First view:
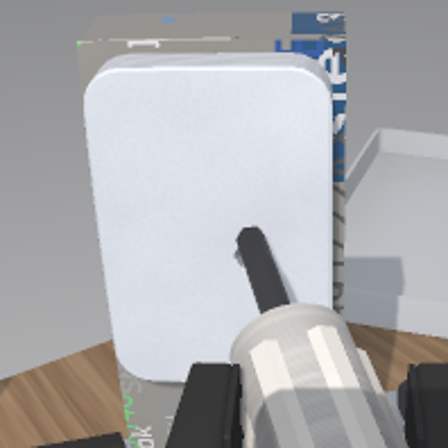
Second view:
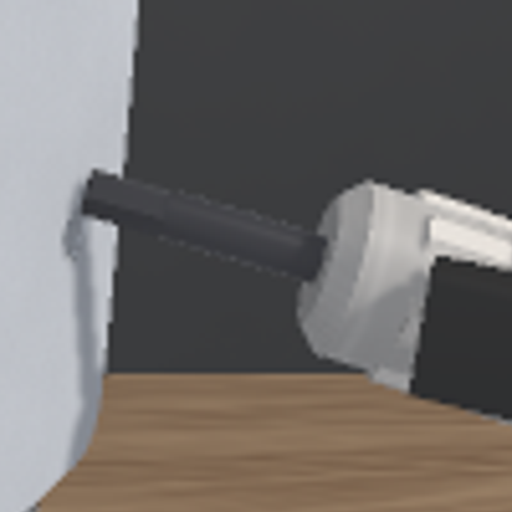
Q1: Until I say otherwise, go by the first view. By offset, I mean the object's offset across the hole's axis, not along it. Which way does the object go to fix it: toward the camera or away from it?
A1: Away from the camera, 5.6 mm.

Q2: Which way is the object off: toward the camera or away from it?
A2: Toward the camera, 5.6 mm.

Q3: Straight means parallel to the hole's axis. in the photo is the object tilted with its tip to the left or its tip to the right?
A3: left

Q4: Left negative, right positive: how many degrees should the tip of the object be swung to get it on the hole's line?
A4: 18°

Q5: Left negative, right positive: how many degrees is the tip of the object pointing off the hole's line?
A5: -18°

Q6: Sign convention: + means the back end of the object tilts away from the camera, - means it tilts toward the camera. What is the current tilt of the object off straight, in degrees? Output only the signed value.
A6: +8
